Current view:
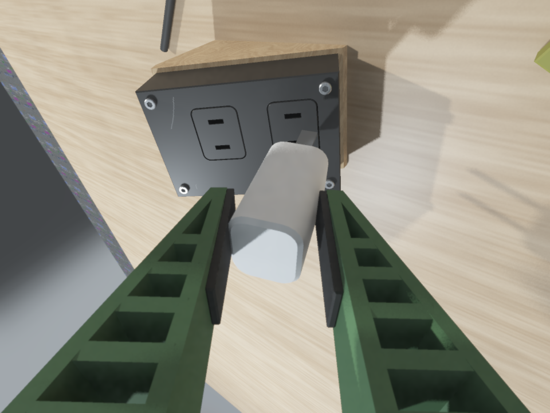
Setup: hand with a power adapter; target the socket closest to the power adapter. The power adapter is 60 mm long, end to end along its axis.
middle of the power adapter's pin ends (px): [308, 145]
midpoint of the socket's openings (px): [294, 129]
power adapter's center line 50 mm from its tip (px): [273, 230]
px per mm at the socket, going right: 2.3
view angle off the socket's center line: 28°
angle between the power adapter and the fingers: 16°
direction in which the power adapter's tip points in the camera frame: [0.28, -0.65, 0.70]
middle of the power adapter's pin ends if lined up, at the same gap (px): [292, 139]
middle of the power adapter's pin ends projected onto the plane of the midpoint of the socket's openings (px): [309, 135]
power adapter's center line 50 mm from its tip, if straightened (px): [300, 229]
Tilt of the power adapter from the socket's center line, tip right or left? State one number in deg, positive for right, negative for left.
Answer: 9
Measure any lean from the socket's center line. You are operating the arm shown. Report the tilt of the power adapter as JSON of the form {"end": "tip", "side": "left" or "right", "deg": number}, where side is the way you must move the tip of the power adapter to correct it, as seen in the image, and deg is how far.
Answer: {"end": "tip", "side": "left", "deg": 9}
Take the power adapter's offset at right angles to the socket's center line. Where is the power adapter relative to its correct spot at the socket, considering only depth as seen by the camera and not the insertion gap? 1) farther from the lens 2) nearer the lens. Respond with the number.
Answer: 1
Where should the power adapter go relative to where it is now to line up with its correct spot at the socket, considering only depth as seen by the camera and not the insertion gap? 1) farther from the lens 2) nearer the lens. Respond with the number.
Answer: 2
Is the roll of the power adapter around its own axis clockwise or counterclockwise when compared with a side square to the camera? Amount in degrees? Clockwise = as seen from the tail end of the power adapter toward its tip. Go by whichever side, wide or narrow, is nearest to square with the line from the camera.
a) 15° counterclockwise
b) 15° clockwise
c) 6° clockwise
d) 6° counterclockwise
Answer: a
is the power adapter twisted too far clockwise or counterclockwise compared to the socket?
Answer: clockwise
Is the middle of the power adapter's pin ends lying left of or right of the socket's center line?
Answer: right
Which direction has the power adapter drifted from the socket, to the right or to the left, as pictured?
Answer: It has drifted to the right.
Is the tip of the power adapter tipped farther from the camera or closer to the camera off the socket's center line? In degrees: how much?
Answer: closer, 3°
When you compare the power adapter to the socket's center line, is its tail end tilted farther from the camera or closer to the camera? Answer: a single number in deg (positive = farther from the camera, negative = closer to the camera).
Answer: 3
